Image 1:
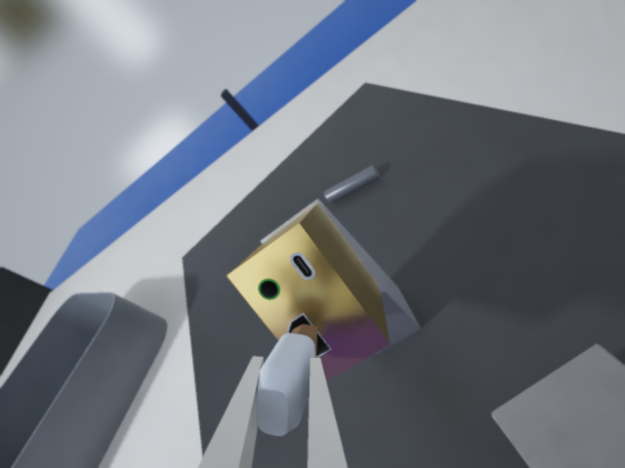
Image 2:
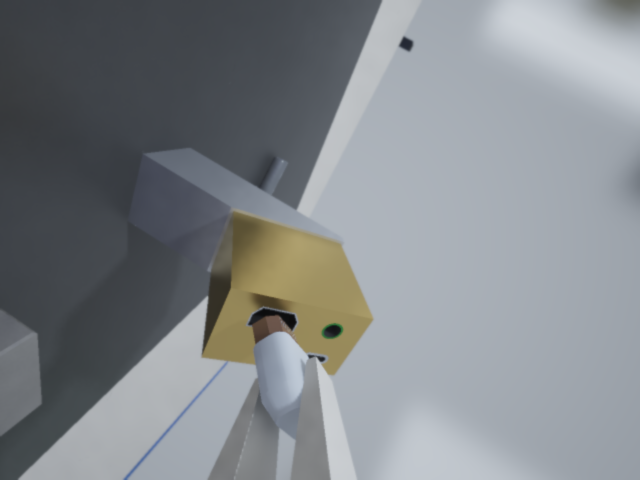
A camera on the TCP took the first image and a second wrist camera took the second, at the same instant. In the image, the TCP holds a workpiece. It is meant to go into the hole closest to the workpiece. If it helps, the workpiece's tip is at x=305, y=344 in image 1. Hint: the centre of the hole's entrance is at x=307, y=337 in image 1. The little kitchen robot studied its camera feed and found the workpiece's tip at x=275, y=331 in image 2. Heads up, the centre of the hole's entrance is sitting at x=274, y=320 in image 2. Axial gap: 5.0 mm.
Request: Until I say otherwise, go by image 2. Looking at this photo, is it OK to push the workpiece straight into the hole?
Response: Not yet. Tilt the workpiece's back end 6° left and 3° away from the camera, pivoting on its tip. Twist it 38° counterclockwise, as seen from its back end. Then guide it straight in.
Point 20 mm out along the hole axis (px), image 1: x=297, y=371
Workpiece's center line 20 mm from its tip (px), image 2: x=288, y=381
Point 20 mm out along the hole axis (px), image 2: x=280, y=369
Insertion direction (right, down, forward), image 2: [-0.19, -0.54, 0.82]
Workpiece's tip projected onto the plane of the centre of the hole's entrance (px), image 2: x=274, y=320
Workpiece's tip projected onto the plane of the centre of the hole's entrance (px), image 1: x=307, y=337
